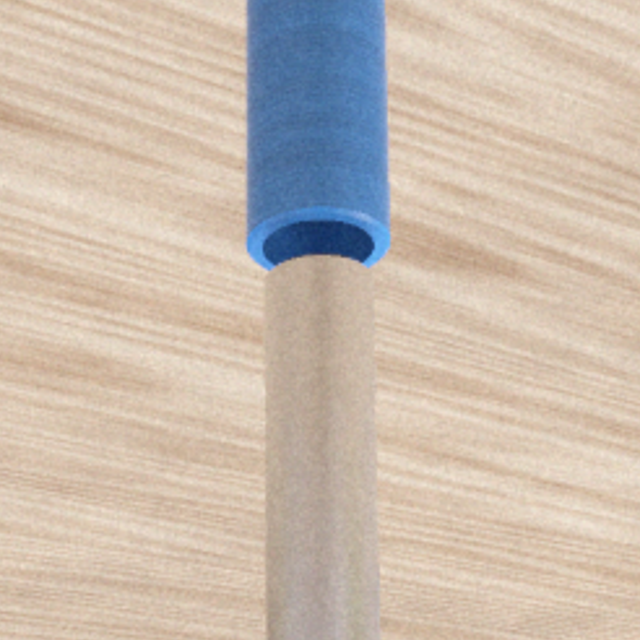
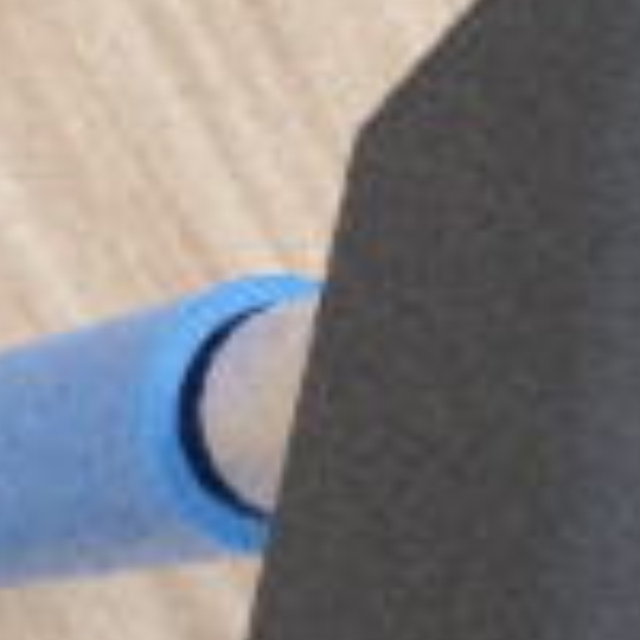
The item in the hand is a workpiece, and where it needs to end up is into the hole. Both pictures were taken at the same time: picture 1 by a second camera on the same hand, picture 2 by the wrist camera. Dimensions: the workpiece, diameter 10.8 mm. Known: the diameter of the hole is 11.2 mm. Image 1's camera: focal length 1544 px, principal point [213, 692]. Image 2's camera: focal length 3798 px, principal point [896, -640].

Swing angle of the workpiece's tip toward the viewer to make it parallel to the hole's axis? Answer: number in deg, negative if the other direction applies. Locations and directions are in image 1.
0.0

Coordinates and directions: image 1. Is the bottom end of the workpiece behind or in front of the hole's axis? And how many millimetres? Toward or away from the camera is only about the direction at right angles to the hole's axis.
0.1 mm in front
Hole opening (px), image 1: [318, 248]
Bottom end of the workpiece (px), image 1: [318, 277]
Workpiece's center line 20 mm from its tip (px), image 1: [320, 467]
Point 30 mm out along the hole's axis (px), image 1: [321, 535]
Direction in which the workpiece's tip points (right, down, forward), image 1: [0.00, -0.98, 0.21]
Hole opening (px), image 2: [276, 411]
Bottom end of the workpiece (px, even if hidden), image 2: [297, 409]
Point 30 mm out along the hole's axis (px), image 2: [507, 363]
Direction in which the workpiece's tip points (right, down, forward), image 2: [-0.49, 0.30, 0.82]
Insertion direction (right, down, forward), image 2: [-0.49, 0.30, 0.82]
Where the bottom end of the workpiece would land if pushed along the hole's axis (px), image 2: [275, 413]
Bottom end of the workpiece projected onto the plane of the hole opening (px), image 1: [318, 247]
